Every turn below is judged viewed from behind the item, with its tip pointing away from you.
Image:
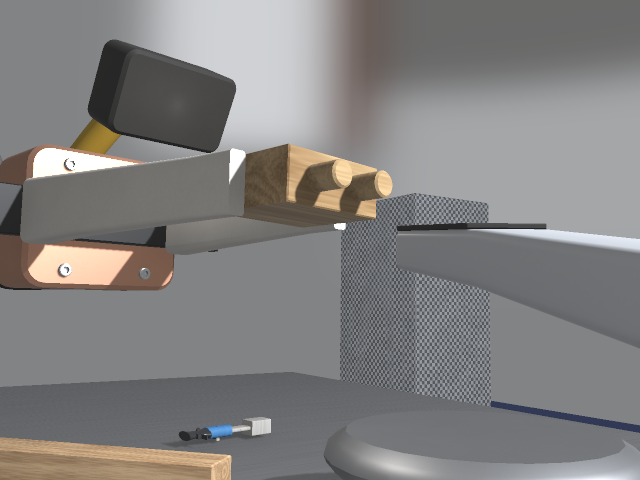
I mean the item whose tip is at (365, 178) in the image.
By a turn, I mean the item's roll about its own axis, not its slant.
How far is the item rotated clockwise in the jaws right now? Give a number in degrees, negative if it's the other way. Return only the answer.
-1

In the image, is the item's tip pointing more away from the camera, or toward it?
toward
